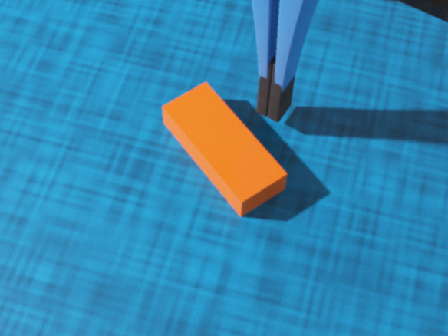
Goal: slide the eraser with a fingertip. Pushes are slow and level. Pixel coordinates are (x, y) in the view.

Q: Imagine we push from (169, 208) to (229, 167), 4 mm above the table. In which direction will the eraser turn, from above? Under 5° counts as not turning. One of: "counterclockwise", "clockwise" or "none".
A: counterclockwise

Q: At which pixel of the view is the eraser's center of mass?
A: (222, 147)
